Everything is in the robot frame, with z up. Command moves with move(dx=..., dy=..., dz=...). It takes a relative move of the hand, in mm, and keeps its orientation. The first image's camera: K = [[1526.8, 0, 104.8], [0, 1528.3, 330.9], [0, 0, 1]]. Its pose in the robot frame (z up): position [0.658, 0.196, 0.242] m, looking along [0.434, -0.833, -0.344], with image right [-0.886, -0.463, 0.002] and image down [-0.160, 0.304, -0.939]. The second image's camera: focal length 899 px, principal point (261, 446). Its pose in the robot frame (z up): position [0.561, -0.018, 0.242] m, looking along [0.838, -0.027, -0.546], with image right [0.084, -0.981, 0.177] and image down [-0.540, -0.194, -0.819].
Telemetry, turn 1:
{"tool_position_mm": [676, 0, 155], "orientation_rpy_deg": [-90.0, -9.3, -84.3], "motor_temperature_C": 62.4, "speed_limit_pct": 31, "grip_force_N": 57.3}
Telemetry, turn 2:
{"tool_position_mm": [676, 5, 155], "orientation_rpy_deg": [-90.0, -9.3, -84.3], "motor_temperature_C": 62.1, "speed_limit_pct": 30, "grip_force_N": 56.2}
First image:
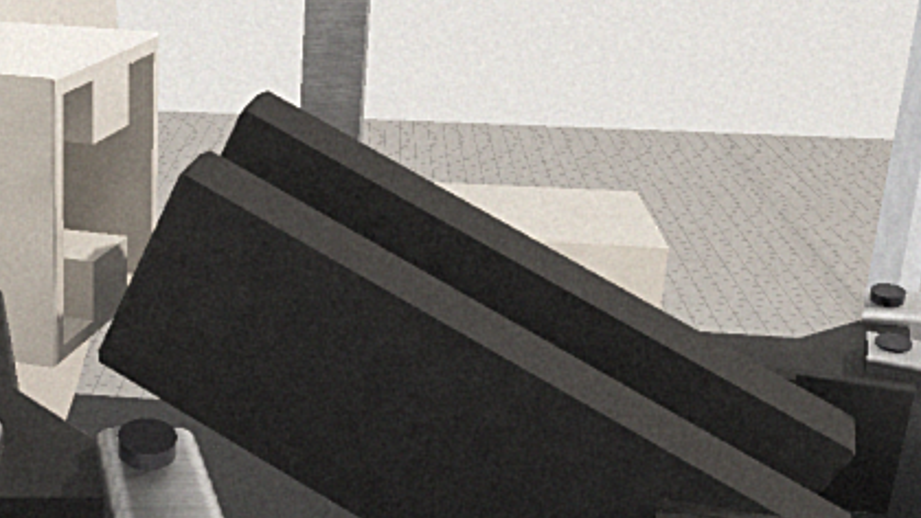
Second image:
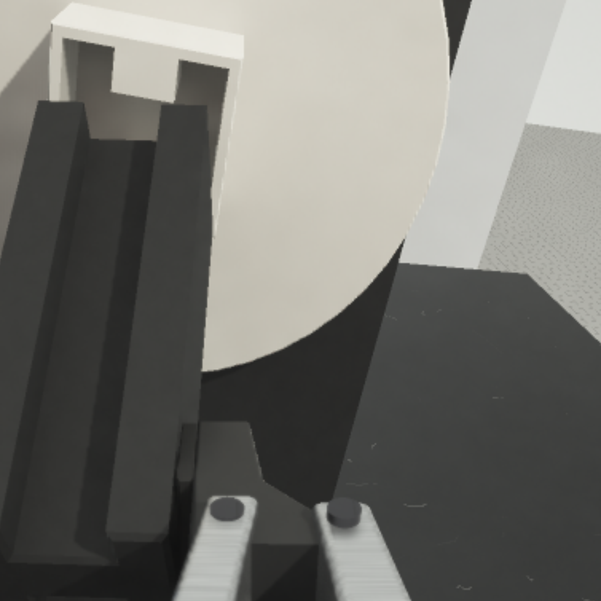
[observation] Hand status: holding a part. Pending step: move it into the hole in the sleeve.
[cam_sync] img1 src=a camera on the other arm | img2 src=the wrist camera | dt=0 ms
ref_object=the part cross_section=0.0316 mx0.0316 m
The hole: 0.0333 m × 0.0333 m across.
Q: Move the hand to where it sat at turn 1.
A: move(dx=0, dy=-5, dz=0)
